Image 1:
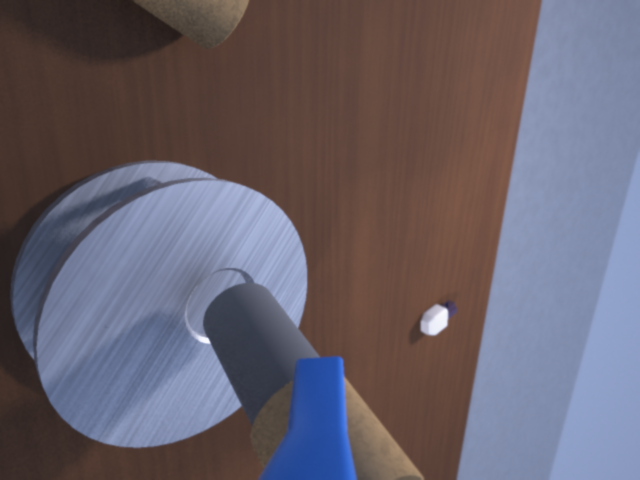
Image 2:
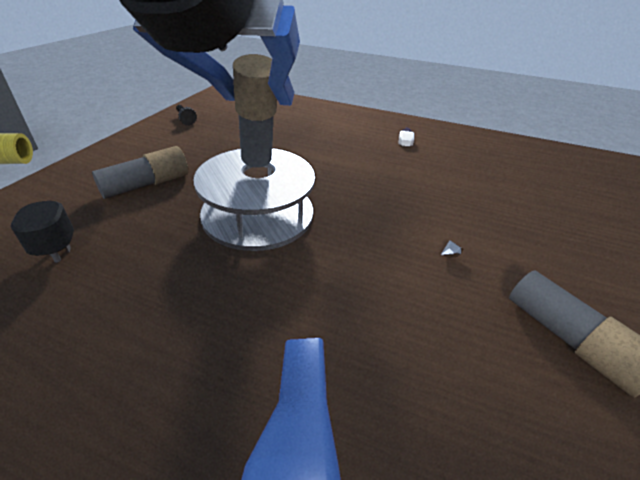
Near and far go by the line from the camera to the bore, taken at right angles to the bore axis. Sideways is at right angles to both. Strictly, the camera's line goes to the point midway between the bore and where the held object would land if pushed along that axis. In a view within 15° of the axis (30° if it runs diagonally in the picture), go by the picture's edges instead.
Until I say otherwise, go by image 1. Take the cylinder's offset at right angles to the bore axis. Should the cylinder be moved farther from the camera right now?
Yes
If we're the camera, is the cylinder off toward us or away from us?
toward us
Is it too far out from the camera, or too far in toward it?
Too far in toward the camera, 1 mm.
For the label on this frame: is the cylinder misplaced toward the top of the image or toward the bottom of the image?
Top
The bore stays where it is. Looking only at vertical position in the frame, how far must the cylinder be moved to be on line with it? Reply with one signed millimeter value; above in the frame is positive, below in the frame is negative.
-1 mm
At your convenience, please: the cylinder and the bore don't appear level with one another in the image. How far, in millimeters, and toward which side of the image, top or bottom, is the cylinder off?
Toward the top, 1 mm
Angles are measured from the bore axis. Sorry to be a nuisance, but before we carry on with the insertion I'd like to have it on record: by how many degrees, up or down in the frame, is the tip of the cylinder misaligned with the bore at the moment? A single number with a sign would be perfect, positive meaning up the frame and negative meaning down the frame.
+14°
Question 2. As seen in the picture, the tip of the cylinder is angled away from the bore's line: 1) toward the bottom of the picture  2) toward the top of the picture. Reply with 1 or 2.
2
